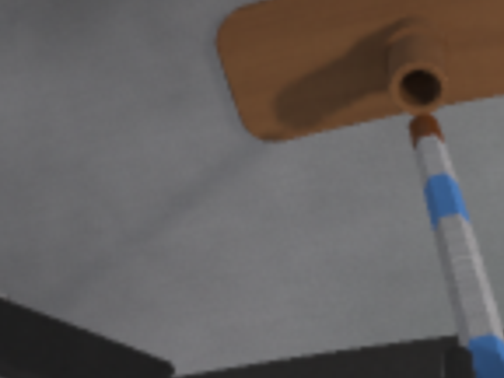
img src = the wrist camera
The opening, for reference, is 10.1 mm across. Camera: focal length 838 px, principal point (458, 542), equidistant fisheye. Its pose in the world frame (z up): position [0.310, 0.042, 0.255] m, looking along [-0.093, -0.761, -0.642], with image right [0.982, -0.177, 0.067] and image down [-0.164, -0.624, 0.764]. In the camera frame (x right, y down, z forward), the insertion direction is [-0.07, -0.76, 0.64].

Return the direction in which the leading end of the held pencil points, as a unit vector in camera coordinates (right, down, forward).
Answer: [-0.14, -0.79, 0.60]

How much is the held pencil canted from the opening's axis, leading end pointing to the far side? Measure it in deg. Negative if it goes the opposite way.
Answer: -3

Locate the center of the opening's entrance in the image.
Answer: (418, 89)

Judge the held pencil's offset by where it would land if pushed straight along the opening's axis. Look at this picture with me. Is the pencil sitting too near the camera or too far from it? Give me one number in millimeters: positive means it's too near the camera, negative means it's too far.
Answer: -6.1 mm

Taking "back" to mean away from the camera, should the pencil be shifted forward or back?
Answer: forward

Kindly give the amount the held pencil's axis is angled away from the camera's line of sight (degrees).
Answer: 25 deg

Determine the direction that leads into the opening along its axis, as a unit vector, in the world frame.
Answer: [0.00, 0.00, -1.00]

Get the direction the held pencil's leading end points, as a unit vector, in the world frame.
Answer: [-0.07, 0.06, -1.00]

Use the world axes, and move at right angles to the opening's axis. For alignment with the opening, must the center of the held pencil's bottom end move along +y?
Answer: Yes

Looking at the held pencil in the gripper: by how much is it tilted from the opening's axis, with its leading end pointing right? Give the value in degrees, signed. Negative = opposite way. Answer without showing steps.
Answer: -4

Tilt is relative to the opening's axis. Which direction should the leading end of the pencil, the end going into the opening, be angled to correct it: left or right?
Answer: right

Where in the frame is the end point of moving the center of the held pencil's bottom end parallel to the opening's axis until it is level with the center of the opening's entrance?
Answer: (421, 111)

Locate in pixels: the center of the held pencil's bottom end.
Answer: (423, 125)

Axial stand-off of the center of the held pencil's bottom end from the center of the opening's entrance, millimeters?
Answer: Hard to tell at this size: probably 6 to 29 mm. A closer look would settle it.

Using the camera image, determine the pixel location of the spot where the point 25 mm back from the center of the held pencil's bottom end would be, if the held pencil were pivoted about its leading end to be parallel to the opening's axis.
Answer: (426, 165)

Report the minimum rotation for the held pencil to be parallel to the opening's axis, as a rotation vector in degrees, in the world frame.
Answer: [-3, -4, 0]
